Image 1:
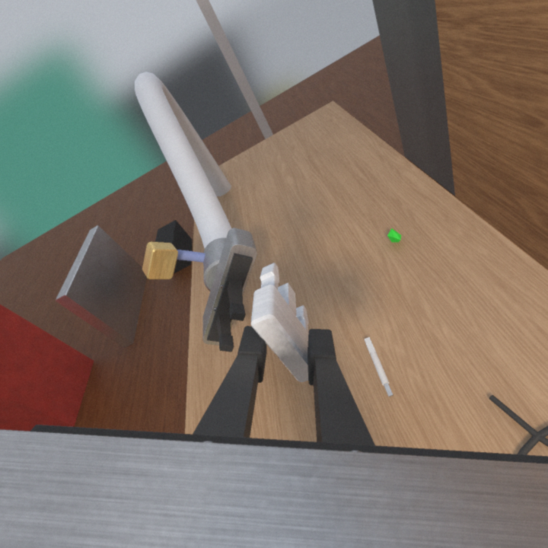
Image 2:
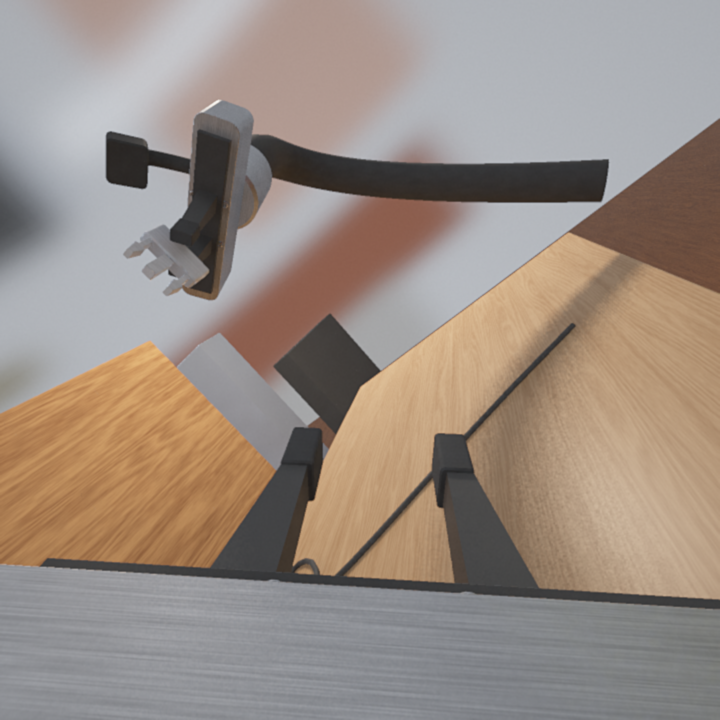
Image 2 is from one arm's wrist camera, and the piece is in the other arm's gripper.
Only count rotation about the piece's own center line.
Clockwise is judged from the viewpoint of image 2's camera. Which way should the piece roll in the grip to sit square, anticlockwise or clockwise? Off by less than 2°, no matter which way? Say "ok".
Anticlockwise
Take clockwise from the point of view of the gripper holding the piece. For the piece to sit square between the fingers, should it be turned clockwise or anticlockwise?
Clockwise
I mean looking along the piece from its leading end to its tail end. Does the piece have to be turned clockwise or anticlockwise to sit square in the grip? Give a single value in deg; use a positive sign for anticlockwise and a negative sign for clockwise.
29
